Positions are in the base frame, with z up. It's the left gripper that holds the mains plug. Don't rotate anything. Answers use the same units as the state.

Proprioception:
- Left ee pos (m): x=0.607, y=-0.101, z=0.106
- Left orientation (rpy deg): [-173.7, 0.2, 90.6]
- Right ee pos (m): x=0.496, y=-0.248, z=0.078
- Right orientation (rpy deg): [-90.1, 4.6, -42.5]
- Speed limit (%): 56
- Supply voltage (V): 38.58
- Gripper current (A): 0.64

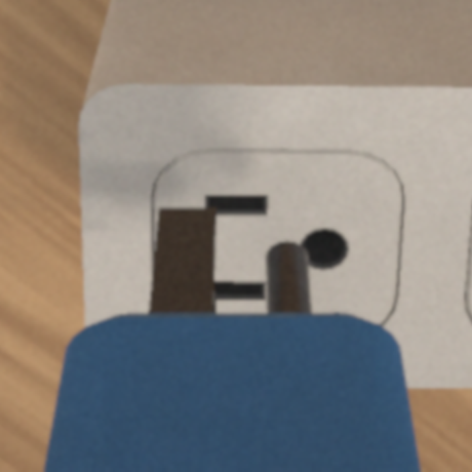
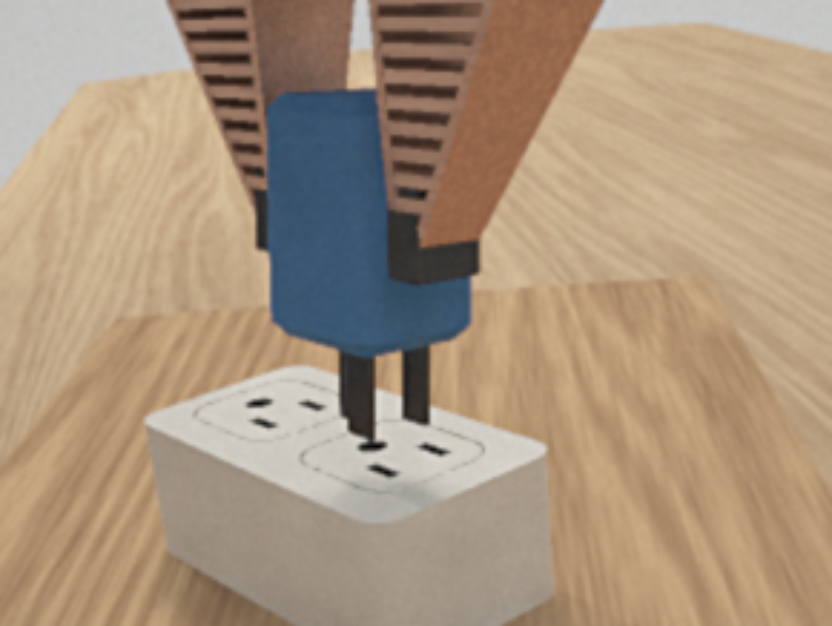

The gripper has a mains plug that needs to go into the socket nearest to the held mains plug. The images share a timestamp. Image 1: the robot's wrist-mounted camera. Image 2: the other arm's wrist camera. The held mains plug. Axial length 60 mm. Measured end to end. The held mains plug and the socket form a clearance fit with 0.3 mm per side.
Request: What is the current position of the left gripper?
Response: x=0.607, y=-0.101, z=0.106

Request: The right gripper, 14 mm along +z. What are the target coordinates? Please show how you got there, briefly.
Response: Now at x=0.496, y=-0.248, z=0.078
Move by x=0.000, y=0.000, z=0.014
x: 0.496 + 0.000 = 0.496
y: -0.248 + 0.000 = -0.248
z: 0.078 + 0.014 = 0.092
So: x=0.496, y=-0.248, z=0.092

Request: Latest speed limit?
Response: 56%
